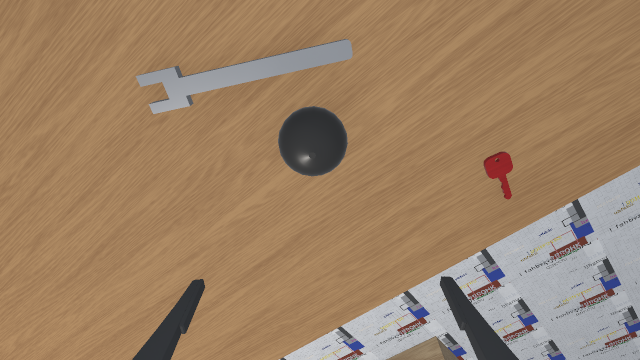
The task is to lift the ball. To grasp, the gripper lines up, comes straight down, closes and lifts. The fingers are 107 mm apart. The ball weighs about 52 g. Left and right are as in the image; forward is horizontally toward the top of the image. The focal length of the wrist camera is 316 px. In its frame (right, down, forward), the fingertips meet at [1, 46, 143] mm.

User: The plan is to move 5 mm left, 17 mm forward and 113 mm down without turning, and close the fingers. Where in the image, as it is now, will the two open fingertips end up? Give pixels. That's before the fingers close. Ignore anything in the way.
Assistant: [242, 152] and [385, 150]

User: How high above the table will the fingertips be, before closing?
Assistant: 45 mm

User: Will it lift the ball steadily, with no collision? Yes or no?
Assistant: No
